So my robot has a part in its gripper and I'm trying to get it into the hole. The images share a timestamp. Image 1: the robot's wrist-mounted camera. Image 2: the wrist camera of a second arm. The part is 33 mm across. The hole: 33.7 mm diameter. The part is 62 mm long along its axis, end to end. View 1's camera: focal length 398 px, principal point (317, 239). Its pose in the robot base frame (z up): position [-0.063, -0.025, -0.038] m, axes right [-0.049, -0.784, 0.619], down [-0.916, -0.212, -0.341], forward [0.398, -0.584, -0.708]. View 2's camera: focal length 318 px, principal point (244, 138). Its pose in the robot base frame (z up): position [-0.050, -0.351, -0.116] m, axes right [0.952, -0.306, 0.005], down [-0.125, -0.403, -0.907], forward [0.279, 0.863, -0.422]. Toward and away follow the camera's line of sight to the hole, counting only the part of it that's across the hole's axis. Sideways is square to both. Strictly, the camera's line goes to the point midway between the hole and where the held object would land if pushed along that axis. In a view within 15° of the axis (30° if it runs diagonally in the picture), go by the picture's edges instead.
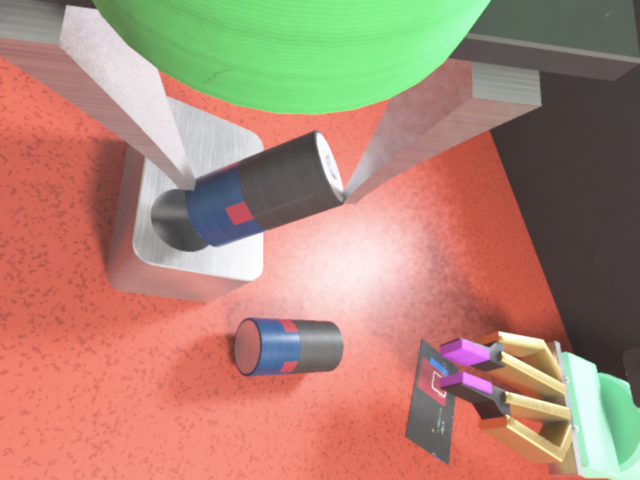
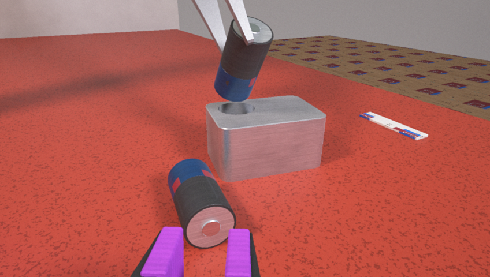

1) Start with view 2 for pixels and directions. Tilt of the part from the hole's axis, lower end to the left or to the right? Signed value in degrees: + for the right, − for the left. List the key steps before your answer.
Lower end at (232, 88)
50 mm back along its center line: (248, 41)
If it were straight, that would be at (231, 28)
The difference has a component of 16.3 px to the right
At about 1.27 px/mm, that's 16.3 / 1.27 = 12.8 mm
Its back end leans asin(12.8 / 50) = 15° that way, so its lower end points to the left
So: -15
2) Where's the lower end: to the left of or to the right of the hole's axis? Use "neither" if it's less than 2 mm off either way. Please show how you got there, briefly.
Lower end at (232, 88), hole at (236, 108)
Gap along the axis ≈ 19.8 mm
Pushed straight in, it lands at (232, 109)
Its miss has a component of 3.8 px to the left
Scale that way ≈ 1.1 px/mm
Offset = 3.8 / 1.1 = 3.5 mm
So: left
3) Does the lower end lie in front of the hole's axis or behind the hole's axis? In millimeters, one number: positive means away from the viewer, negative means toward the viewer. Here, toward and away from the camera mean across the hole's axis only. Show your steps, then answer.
View 2: lower end at (232, 88), hole at (236, 108)
View 1: lower end at (207, 213), hole at (185, 219)
Let g be the gap along the axis, d the offset away from view 2's camera, and s the offset to the right in view 2
s ≈ -3.5 mm
In view 2 it looks 17.5 mm out along the axis: 0.94 g + 0.33 d = 17.5
In view 1 it looks 4.6 mm across the axis (down is positive): -0.95 d - 0.31 s = 4.6
Solving: g = 19.9 mm, d = -3.7 mm
So: -3.7
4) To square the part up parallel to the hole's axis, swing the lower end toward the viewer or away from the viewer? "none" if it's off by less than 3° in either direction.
toward
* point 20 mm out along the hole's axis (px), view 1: (202, 203)
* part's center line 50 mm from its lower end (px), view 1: (306, 176)
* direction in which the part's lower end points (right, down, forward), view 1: [-0.92, 0.30, 0.26]
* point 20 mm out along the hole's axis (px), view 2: (236, 86)
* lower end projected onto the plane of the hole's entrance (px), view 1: (190, 228)
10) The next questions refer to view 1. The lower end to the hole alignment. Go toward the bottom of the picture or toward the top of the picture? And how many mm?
up, 4.7 mm
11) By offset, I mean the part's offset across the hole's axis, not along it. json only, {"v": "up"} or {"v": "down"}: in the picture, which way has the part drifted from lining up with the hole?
{"v": "down"}
